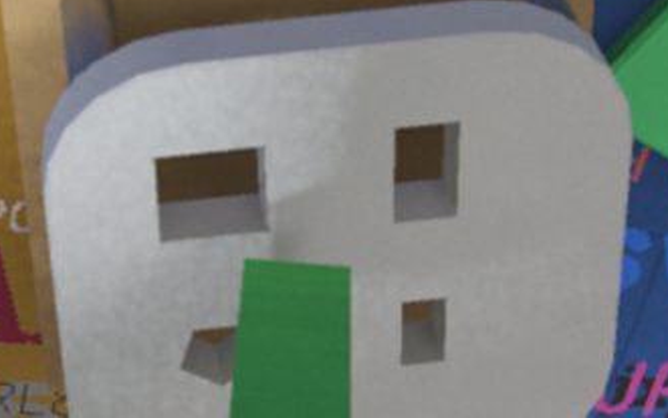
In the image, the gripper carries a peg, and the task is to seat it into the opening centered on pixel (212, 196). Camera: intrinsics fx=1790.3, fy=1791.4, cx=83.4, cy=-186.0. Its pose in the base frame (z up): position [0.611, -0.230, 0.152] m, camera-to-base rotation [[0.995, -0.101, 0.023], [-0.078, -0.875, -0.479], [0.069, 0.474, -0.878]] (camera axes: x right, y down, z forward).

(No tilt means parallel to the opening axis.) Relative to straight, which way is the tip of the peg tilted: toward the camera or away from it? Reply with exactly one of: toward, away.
away
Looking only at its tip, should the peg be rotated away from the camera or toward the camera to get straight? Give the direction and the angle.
Toward the camera, 10°
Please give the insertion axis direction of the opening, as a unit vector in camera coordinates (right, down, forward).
[-0.07, -0.47, 0.88]
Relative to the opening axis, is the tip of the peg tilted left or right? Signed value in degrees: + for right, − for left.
+10
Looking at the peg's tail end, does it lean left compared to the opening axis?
yes
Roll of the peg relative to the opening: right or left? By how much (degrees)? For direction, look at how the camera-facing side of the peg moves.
right, 4°
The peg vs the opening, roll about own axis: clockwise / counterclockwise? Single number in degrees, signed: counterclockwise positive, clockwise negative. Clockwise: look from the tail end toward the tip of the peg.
-4
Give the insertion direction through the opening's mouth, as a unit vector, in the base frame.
[0.00, 0.00, -1.00]
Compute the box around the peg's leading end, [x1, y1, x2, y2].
[245, 259, 345, 347]
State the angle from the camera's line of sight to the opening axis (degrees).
41°
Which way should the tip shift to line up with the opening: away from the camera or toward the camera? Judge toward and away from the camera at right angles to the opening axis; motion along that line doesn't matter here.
toward
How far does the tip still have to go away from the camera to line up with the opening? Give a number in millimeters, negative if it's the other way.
-6.5
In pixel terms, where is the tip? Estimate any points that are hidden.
[295, 303]
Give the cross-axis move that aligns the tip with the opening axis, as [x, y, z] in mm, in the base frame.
[-5.7, 5.8, 0.0]
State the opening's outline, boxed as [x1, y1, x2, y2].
[154, 147, 268, 243]
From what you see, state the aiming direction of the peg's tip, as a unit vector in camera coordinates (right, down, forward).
[0.14, -0.36, 0.92]
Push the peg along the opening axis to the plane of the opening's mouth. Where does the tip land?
[279, 240]
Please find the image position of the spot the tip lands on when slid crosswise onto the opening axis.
[224, 258]
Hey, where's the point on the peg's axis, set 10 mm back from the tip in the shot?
[291, 381]
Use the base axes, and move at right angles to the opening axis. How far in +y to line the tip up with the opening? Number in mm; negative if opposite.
+5.8
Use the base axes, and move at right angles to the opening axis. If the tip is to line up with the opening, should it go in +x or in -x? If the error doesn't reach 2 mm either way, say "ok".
-x
